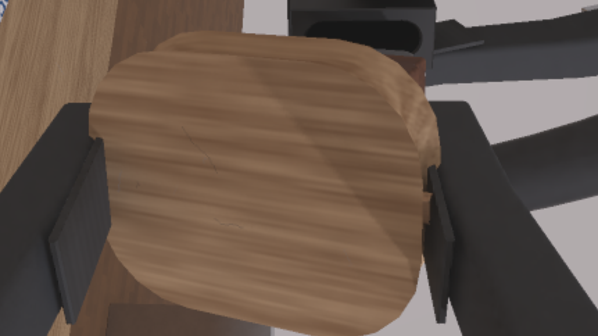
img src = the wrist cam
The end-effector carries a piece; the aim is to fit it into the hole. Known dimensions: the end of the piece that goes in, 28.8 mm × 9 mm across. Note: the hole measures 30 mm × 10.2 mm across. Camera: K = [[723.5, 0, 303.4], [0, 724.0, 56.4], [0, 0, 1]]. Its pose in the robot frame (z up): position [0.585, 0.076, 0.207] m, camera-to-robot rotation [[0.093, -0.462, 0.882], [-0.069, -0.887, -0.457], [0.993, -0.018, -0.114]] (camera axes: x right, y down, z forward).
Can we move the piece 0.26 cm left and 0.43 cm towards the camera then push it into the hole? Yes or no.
No. Tilt the piece's tail end 19° right and 14° away from the camera, pivoting on its tip. Turn it 3° clockwise, as seen from its tail end. Then make that move, and push it straight in.

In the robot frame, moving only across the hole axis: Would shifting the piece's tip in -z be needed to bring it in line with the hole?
yes

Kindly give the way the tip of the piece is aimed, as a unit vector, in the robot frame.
[0.95, -0.19, 0.26]

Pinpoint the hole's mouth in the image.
[362, 40]

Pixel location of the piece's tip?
[376, 61]

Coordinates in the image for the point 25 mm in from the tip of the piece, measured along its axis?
[346, 91]

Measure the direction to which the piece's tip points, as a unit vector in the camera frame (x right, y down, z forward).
[0.36, -0.27, 0.89]

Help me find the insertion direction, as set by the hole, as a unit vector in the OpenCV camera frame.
[0.01, -0.46, 0.89]

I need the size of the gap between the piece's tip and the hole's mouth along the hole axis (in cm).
0.47

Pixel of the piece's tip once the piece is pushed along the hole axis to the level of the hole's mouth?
[374, 53]
